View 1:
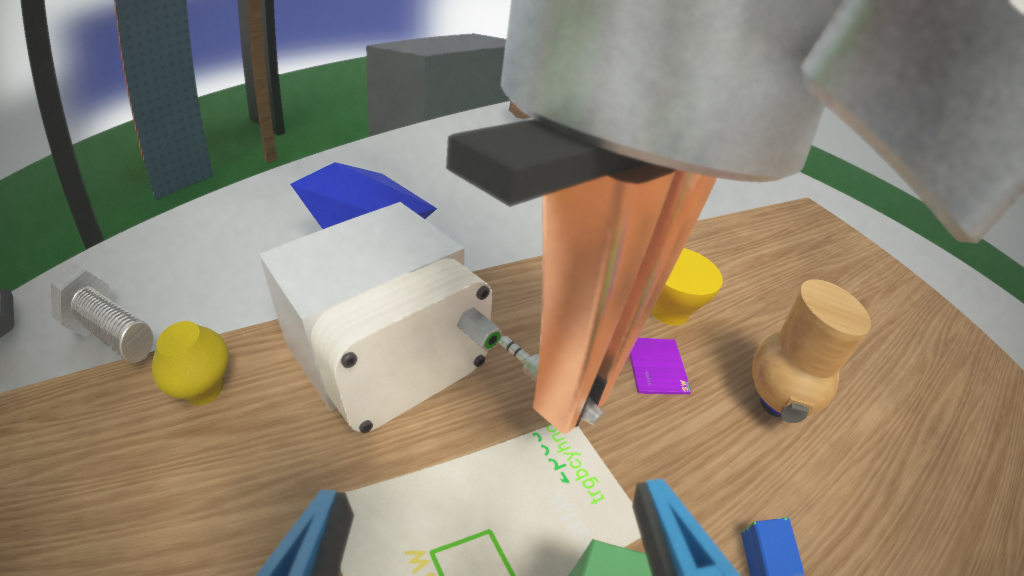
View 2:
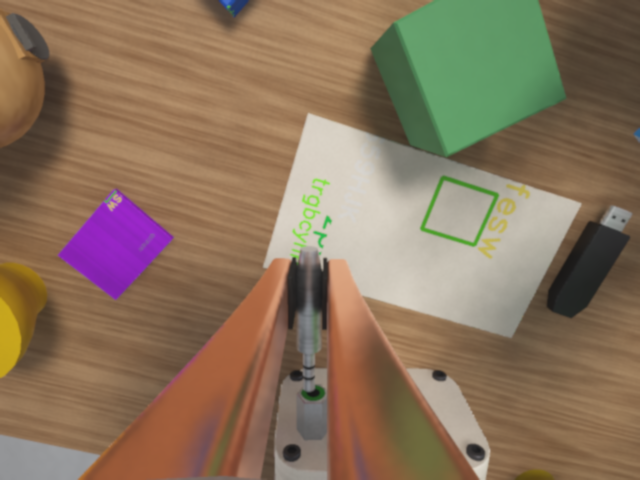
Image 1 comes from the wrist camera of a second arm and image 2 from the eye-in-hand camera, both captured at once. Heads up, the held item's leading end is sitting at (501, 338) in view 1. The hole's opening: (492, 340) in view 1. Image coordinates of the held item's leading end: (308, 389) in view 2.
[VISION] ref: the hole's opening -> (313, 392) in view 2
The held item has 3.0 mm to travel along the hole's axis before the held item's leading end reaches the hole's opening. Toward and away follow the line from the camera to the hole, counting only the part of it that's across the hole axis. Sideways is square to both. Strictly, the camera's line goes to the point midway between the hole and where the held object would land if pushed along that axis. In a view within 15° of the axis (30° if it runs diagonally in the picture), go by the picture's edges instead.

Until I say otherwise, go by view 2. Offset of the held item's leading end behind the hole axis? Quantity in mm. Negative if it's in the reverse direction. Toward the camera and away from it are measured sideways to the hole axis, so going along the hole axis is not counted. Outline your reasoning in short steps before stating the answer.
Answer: View 2: tip at (308, 389), hole at (313, 392)
View 1: tip at (501, 338), hole at (492, 340)
Let g be the gap along the axis, d the offset away from view 2's camera, and s the offset to the right in view 2
s ≈ -1.3 mm
In view 2 it looks 1.0 mm out along the axis: 0.78 g + 0.62 d = 1.0
In view 1 it looks -2.3 mm across the axis (down is positive): 0.57 d + 0.82 s = -2.3
Solving: g = 3.0 mm, d = -2.2 mm
Answer: -2.2
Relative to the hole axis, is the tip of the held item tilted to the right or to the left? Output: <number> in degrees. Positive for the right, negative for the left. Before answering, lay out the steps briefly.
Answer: Tip at (308, 389)
30 mm back along its center line: (309, 294)
If it were straight, that would be at (309, 295)
The difference has a component of 0.1 px to the left
At about 3.72 px/mm, that's 0.1 / 3.72 = 0.0 mm
Its tail end leans asin(0.0 / 30) = 0° that way
Answer: 0
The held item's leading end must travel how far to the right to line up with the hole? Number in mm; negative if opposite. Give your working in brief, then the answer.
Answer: Tip at (308, 389), hole at (313, 392)
Gap along the axis ≈ 3.0 mm
Pushed straight in, it lands at (308, 397)
Its miss has a component of 4.4 px to the left
Scale that way ≈ 3.38 px/mm
Offset = 4.4 / 3.38 = 1.3 mm
Answer: +1.3
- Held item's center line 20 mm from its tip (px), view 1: (544, 374)
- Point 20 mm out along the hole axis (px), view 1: (533, 374)
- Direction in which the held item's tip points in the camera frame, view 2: [-0.01, 0.96, 0.29]
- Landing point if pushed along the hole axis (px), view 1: (495, 333)
